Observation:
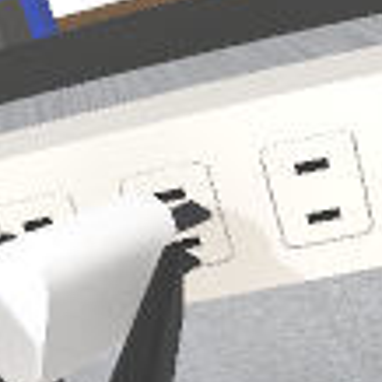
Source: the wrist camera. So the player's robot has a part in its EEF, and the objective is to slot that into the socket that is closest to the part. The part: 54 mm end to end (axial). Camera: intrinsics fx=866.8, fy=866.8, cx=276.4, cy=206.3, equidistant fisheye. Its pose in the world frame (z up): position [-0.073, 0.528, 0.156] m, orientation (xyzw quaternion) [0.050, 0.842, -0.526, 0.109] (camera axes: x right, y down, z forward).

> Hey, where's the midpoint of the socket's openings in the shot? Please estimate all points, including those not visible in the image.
(177, 220)

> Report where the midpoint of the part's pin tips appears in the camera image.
(197, 232)

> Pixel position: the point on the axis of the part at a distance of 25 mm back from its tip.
(119, 270)

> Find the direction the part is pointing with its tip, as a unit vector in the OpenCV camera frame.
[0.56, -0.29, 0.78]

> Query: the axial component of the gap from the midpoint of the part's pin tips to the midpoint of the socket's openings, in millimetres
6.6

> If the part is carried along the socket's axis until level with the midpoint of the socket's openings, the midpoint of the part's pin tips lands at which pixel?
(200, 219)

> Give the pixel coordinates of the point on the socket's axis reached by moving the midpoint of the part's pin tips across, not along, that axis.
(173, 234)

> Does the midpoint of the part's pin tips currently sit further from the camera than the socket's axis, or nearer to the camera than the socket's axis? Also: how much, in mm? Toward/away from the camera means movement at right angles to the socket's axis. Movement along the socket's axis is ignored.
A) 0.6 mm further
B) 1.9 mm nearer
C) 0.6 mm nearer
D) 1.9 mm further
B

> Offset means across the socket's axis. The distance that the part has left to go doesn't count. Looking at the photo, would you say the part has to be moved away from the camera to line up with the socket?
Yes

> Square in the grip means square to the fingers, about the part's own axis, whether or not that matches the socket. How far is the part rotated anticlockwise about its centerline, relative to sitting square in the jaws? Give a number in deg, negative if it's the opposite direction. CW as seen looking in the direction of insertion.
-14

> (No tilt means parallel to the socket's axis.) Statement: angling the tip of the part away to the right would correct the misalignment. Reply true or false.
false

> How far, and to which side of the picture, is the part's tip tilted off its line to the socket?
33° to the right

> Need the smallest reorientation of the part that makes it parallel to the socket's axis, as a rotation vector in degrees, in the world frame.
[-13, 0, 30]

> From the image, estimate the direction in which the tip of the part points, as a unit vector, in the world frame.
[-0.50, -0.84, -0.21]

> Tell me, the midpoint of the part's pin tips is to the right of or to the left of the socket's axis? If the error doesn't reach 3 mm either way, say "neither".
Right

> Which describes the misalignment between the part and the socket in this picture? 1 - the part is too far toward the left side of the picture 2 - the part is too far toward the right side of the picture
2

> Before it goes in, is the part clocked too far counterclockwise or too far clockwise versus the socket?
clockwise

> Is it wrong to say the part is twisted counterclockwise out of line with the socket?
Yes
